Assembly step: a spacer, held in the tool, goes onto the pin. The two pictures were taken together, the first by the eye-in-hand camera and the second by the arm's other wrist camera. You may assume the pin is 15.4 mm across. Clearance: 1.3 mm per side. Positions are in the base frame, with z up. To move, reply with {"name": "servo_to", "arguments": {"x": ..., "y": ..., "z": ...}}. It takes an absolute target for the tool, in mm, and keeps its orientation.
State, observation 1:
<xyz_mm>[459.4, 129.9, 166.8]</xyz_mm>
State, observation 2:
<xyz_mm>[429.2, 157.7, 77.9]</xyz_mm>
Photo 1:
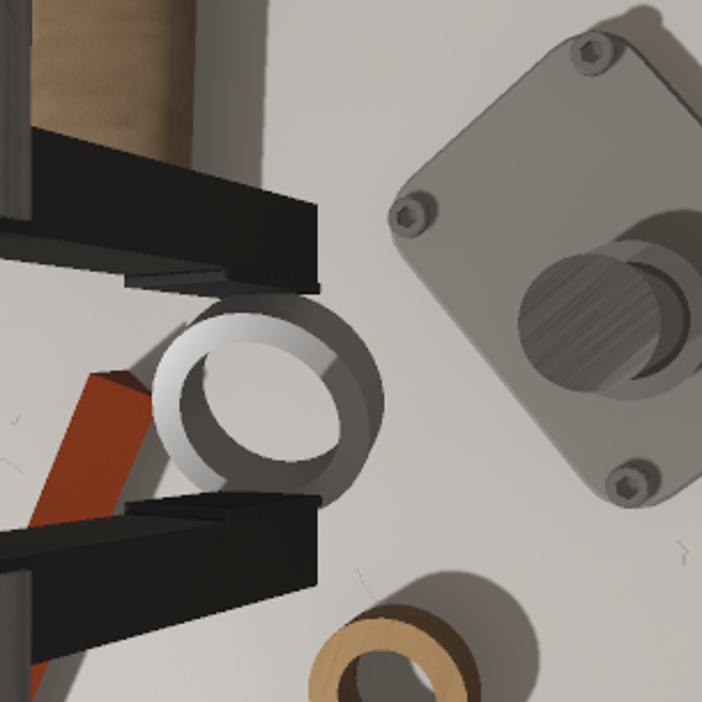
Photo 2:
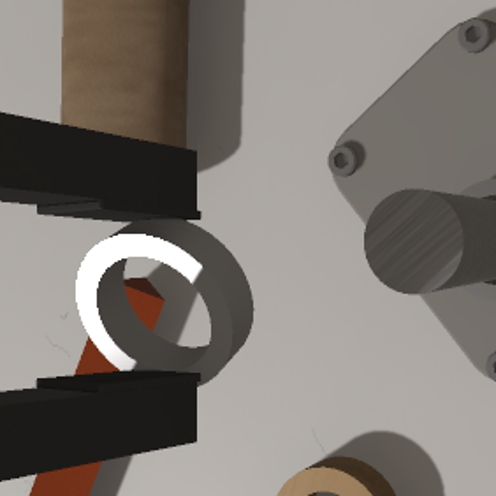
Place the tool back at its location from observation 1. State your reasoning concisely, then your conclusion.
Now at [429.2, 157.7, 77.9]
Move by [30.2, -27.8, 88.9]
x: 429.2 + 30.2 = 459.4
y: 157.7 - 27.8 = 129.9
z: 77.9 + 88.9 = 166.8
Answer: {"name": "servo_to", "arguments": {"x": 459.4, "y": 129.9, "z": 166.8}}
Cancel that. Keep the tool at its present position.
{"name": "servo_to", "arguments": {"x": 429.2, "y": 157.7, "z": 77.9}}
